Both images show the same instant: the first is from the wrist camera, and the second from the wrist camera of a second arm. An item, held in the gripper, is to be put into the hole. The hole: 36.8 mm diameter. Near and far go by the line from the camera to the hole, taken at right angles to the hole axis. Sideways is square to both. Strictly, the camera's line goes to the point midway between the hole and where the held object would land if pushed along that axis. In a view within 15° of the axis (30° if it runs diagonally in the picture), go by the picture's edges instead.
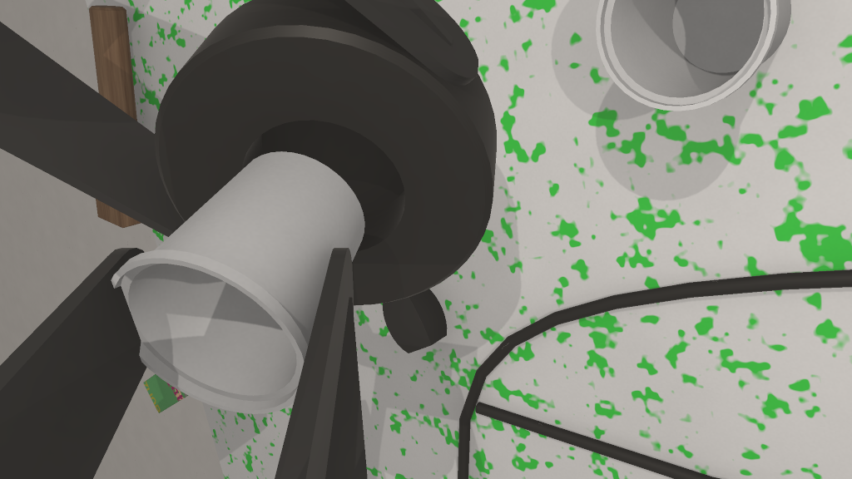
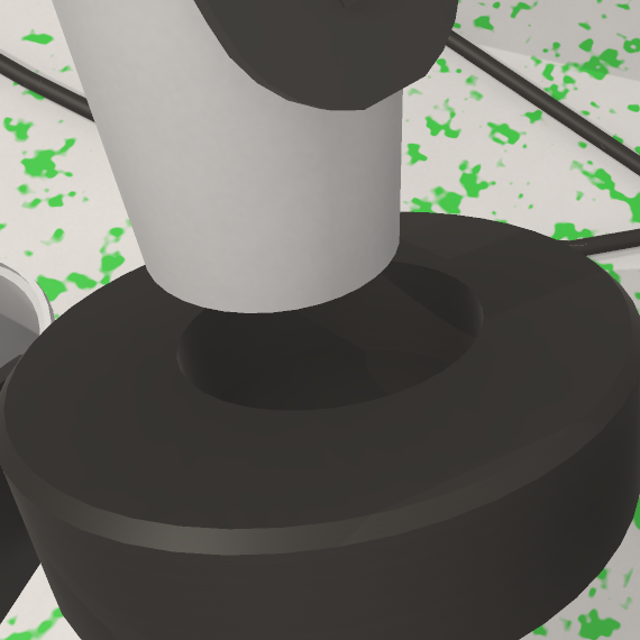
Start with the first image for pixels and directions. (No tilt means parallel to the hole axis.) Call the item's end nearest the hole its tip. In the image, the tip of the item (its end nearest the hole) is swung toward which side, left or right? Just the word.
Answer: right
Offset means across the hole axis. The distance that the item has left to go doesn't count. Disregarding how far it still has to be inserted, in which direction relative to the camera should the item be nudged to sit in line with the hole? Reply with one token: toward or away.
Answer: away
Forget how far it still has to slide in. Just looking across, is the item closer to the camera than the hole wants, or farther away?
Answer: closer
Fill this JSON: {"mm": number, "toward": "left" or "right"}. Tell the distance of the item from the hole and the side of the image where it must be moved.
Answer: {"mm": 2.9, "toward": "right"}
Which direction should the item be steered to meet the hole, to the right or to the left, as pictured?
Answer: It should be steered to the right.
